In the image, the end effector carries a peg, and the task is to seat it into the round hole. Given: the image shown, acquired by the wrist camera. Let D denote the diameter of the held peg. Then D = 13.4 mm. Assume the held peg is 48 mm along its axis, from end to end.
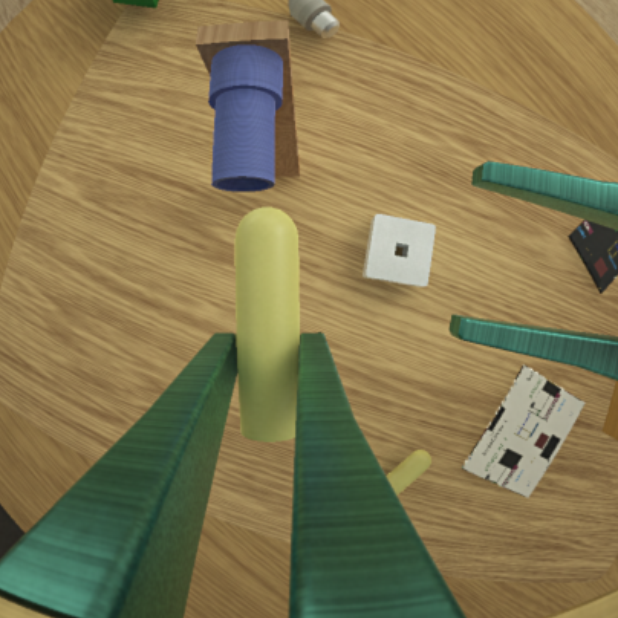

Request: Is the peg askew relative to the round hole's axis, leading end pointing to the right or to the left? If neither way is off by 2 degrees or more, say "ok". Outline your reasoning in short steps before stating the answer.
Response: Leading end at [266, 208]
30 mm back along its center line: [268, 349]
If it were straight, that would be at [268, 349]
The difference has a component of 0.0 px to the left
At about 4.74 px/mm, that's 0.0 / 4.74 = 0.0 mm
Its rear end leans asin(0.0 / 30) = 0° that way
So: ok
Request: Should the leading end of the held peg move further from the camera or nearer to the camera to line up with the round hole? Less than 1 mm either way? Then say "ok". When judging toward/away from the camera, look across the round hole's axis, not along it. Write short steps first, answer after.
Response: Leading end at [266, 208], round hole at [242, 184]
Gap along the axis ≈ 10.0 mm
Pushed straight in, it lands at [266, 163]
Its miss has a component of 20.9 px nearer to the camera
Scale that way ≈ 1.14 px/mm
Offset = 20.9 / 1.14 = 18.3 mm
So: Further
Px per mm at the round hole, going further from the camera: 1.0
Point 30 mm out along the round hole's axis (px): [242, 300]
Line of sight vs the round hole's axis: 75 degrees
